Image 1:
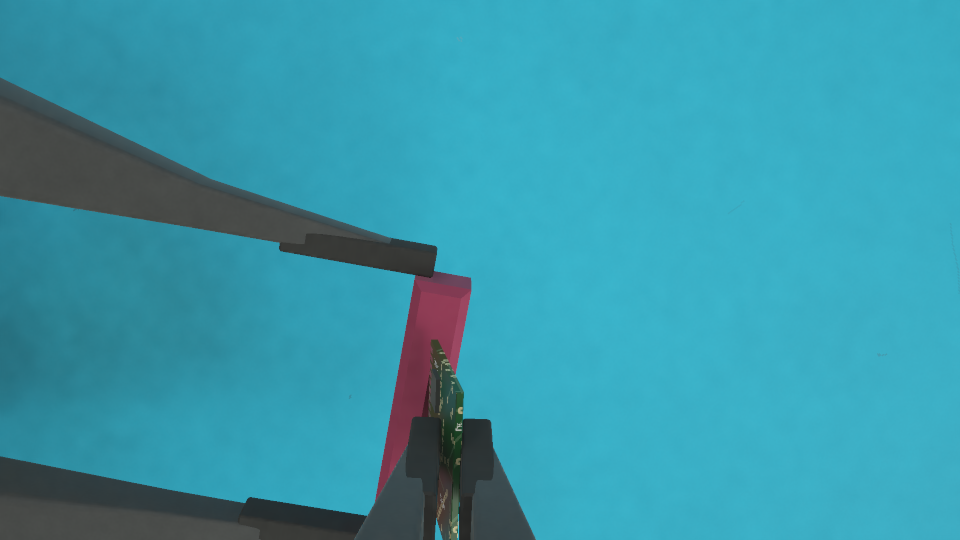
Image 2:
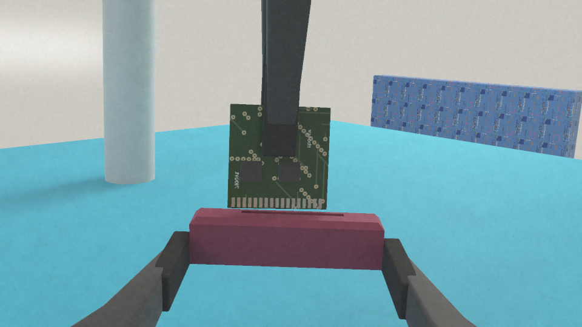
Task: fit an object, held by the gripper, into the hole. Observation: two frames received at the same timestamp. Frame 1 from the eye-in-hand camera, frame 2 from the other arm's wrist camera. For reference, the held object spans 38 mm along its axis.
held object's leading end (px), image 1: (431, 412)
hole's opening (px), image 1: (424, 431)
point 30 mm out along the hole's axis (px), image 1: (418, 481)
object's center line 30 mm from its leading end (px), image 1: (450, 463)
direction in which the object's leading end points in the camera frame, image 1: [-0.19, -0.21, 0.96]
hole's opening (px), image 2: (292, 213)
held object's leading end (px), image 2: (277, 208)
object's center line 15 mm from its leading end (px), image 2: (278, 167)
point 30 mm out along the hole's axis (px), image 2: (295, 133)
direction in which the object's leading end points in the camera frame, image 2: [-0.04, 1.00, 0.08]
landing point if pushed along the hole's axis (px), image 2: (277, 212)
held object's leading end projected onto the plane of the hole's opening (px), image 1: (431, 410)

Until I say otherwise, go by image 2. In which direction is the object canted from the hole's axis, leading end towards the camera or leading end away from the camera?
towards

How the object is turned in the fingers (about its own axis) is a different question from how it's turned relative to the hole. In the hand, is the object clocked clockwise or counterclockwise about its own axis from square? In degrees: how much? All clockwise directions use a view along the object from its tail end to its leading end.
0.0°

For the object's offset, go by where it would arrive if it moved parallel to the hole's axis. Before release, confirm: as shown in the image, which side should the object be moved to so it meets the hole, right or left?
Right

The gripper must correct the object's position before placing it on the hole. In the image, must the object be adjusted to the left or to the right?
To the right

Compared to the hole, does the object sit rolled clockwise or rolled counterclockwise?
counterclockwise

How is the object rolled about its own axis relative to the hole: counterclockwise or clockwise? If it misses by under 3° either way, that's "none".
counterclockwise

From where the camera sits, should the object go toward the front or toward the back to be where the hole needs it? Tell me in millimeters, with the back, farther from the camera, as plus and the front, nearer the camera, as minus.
-1 mm

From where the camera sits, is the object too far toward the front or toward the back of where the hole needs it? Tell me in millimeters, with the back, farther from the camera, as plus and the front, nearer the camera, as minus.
+1 mm

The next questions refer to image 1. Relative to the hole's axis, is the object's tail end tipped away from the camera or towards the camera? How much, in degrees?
away, 0.9°
